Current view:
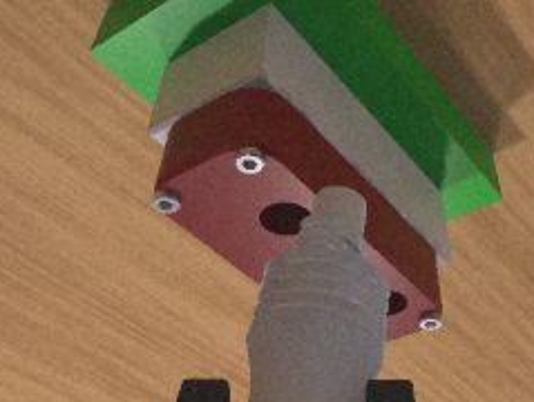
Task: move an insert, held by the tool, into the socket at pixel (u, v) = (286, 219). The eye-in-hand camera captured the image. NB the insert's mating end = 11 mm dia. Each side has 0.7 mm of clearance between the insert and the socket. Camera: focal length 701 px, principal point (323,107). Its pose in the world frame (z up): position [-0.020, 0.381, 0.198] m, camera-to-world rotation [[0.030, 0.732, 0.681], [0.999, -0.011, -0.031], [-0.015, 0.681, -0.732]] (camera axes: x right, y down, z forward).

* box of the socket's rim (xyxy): [259, 202, 313, 235]
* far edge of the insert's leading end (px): (339,218)
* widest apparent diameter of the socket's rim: 54 px
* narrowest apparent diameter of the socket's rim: 33 px
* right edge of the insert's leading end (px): (365,206)
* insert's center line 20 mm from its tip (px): (325,287)
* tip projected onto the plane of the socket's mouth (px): (340,171)
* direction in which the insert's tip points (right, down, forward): [0.15, -0.68, 0.72]
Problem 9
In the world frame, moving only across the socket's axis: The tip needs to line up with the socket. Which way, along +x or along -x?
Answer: +x
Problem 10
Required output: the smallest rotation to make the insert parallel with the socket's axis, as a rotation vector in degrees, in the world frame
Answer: [-8, 0, 0]
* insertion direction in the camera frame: [0.02, -0.68, 0.73]
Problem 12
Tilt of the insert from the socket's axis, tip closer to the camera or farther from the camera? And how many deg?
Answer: 1 deg closer
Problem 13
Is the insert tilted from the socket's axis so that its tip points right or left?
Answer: right
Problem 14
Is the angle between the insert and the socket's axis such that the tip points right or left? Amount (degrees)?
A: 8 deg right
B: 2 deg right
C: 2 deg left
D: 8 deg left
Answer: A
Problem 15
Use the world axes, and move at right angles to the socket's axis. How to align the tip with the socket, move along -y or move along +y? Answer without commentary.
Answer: -y
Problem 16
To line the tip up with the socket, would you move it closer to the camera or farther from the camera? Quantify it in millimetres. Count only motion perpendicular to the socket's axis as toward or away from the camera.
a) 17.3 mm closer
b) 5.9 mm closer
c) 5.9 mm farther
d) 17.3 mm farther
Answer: d
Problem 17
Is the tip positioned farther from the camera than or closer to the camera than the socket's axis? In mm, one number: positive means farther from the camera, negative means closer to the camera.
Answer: -17.3
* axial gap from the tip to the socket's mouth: 8.7 mm
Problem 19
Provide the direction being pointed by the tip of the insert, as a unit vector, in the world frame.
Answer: [0.00, 0.14, -0.99]
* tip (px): (340,202)
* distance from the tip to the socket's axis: 20.8 mm
